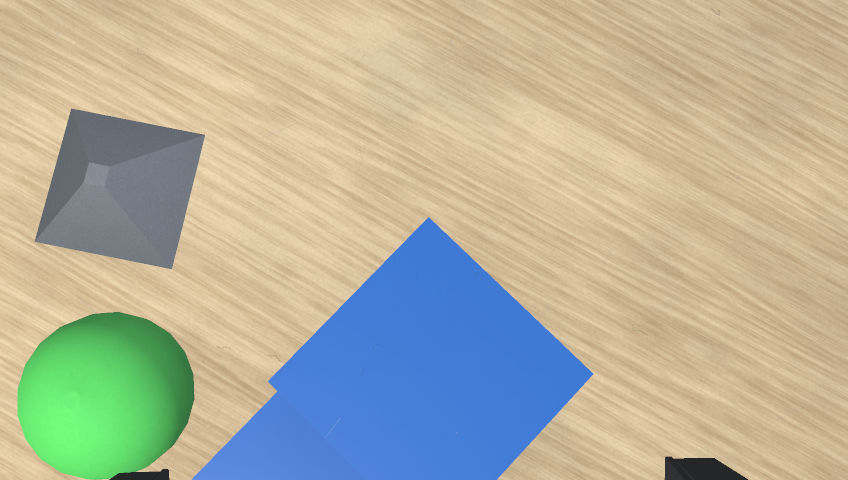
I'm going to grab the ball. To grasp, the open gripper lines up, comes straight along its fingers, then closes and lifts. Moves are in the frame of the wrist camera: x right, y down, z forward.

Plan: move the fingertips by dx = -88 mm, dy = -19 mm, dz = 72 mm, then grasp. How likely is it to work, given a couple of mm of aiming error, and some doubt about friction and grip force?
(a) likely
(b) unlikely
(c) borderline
b
